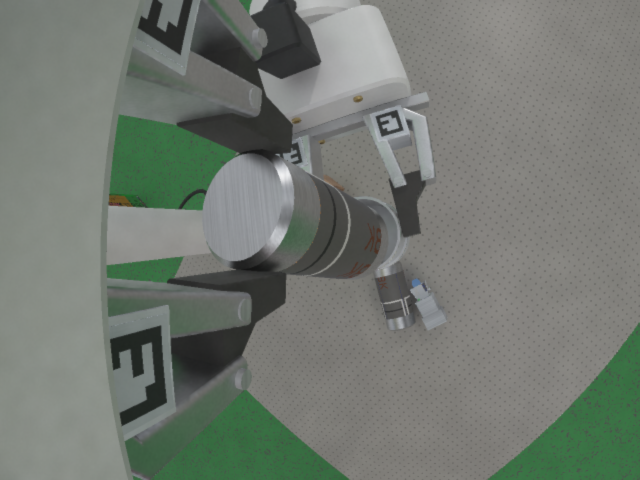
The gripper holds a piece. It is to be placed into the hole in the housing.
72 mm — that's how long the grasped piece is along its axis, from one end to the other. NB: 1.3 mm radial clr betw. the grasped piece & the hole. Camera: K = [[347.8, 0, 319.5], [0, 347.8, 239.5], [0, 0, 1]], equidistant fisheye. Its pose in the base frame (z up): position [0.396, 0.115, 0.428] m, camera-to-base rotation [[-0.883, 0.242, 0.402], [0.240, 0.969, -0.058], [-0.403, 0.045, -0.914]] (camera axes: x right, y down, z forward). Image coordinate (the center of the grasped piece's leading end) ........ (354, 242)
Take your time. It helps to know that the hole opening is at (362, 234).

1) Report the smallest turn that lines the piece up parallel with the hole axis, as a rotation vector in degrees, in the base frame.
[-10, -10, -1]

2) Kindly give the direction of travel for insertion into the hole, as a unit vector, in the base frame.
[0.11, 0.02, -0.99]

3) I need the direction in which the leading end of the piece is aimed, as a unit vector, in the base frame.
[-0.07, 0.20, -0.98]

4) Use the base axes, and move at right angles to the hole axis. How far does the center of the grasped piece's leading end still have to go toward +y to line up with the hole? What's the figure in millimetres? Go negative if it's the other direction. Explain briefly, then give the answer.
Move to the right ≈ -0.9 mm, along [-0.96, 0.24, -0.10]
Move toward the bottom of the picture ≈ -3.8 mm, along [0.24, 0.97, 0.05]
y: -0.9 × 0.24 + -3.8 × 0.97 = -3.9 mm
=> -3.9

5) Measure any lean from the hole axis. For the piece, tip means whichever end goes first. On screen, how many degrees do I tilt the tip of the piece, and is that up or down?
8°, up

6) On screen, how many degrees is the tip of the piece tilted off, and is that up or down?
8°, down

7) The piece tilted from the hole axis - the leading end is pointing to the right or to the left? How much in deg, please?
12 deg right

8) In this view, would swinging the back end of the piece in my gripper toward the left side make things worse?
Yes

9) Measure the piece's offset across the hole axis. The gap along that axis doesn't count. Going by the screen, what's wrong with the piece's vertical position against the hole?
It's low
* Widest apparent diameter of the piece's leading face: 66 px
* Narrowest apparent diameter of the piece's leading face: 59 px
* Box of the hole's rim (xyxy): [328, 199, 397, 269]
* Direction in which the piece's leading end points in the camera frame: [0.50, 0.14, 0.85]

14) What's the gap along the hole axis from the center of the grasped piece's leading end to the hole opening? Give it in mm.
Unclear when looking along the axis: about 17 to 35 mm. A side view would settle it.
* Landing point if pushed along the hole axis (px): (364, 241)
